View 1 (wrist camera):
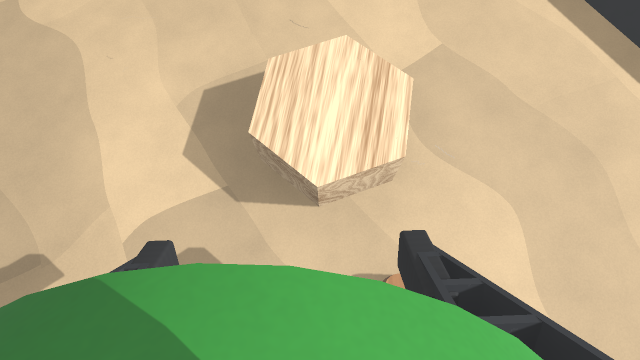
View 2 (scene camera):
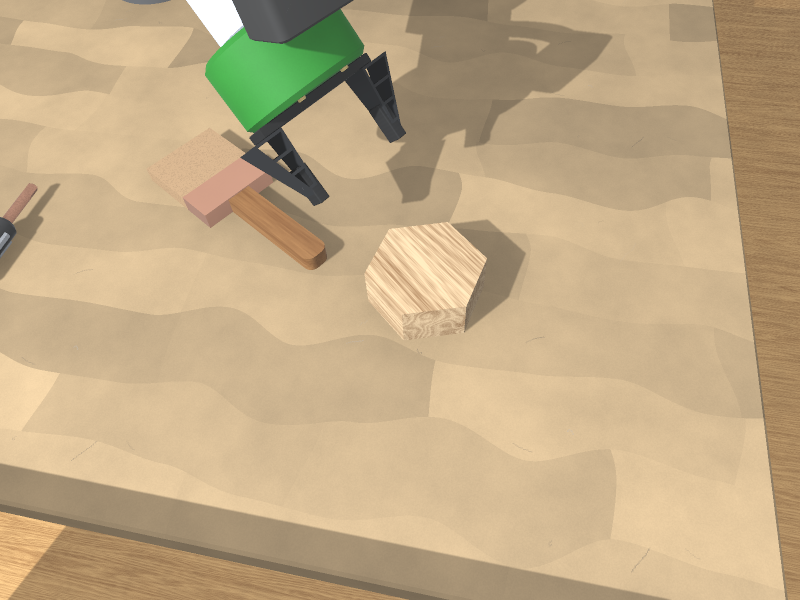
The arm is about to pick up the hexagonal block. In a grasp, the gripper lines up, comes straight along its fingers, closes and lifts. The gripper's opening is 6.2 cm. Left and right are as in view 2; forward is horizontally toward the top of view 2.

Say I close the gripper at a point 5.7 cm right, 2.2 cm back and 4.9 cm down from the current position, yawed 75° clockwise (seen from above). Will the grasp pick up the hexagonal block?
No
